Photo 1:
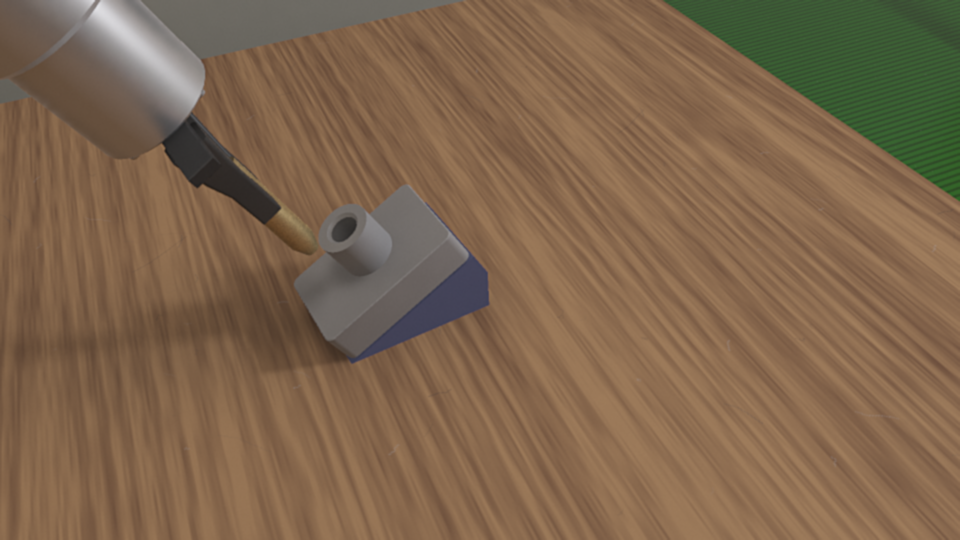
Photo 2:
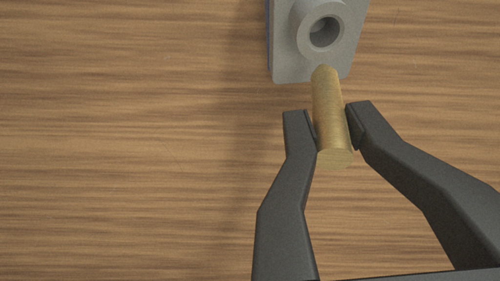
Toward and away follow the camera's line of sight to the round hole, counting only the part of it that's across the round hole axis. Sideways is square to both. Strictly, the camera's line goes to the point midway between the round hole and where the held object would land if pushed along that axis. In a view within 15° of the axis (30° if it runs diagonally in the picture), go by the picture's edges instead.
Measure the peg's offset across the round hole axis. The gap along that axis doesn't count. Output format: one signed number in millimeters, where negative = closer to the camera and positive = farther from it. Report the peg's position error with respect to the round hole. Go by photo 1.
1.7
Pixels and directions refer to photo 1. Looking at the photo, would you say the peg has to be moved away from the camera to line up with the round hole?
No
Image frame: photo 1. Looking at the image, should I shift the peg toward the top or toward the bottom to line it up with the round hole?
Shift it toward the top of the image.
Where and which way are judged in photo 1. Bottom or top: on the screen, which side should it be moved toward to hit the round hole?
top
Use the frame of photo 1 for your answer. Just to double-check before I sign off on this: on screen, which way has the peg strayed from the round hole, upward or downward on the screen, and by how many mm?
Downward, 19.3 mm
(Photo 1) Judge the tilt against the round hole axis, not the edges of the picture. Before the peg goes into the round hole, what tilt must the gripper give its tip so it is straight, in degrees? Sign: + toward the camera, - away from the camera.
-12°
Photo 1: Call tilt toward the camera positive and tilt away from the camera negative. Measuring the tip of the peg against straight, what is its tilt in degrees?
+12°
